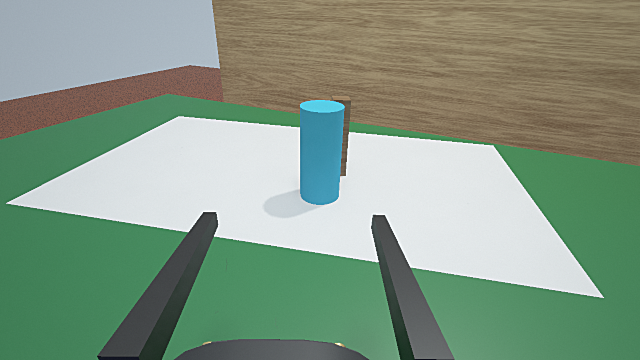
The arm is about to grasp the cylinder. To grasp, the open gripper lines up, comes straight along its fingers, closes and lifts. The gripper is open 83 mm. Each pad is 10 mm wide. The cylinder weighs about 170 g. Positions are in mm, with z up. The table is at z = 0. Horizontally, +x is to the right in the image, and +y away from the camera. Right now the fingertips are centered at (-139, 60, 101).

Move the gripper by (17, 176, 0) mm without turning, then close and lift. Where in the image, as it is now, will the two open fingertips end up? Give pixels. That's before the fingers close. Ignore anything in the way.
(282, 118) and (363, 119)

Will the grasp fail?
Yes.

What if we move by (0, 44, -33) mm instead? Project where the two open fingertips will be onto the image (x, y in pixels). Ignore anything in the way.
(241, 220) and (358, 222)

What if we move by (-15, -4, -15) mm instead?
(192, 244) and (343, 246)
